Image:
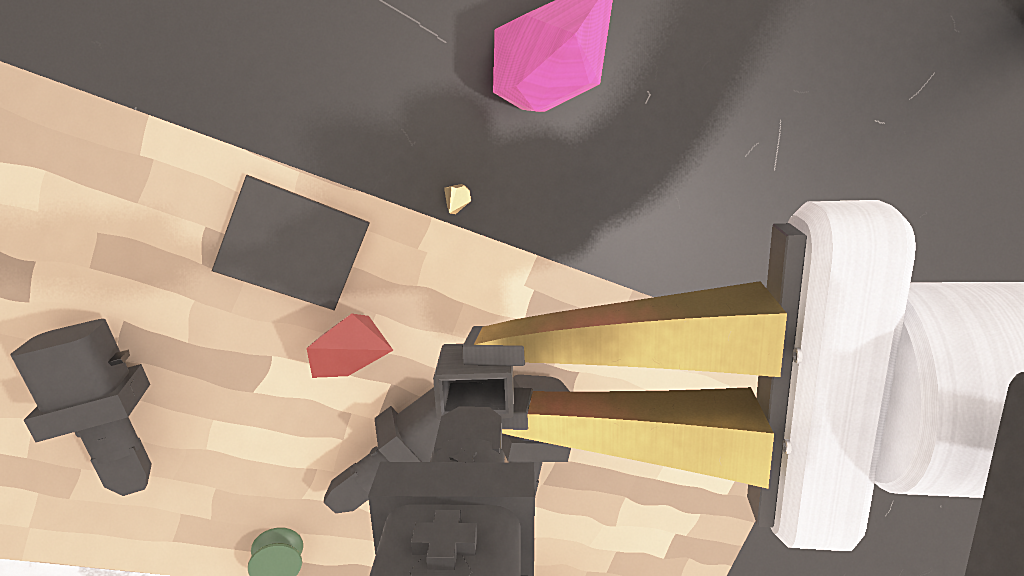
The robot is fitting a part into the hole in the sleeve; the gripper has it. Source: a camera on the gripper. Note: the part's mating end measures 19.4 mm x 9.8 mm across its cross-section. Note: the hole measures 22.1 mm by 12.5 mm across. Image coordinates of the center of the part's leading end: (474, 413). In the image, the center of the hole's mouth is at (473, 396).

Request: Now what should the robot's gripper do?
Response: Tilt the part's rear end 3 degrees towards the camera, pivoting on its leading end. Then slide it straight in.

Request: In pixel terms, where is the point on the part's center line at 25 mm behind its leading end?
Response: (467, 461)

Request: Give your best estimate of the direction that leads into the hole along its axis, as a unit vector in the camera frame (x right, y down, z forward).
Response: [0.00, -0.32, 0.95]

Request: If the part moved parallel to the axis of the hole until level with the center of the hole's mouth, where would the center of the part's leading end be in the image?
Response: (475, 397)

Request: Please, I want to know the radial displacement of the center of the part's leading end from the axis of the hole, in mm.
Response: 0.8
